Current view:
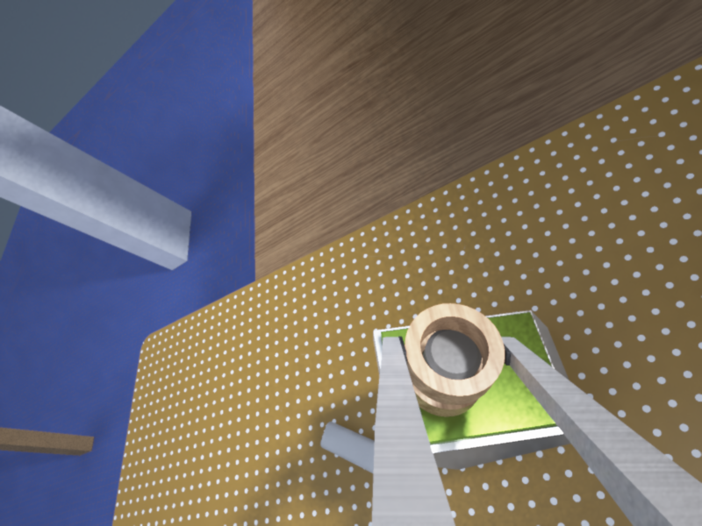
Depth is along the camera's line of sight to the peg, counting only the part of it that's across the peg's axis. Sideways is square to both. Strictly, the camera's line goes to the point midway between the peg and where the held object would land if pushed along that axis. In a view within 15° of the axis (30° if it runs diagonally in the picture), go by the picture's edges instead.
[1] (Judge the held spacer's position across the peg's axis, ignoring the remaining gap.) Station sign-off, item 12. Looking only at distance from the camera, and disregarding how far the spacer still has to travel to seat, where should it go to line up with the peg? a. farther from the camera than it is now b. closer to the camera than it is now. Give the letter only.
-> a
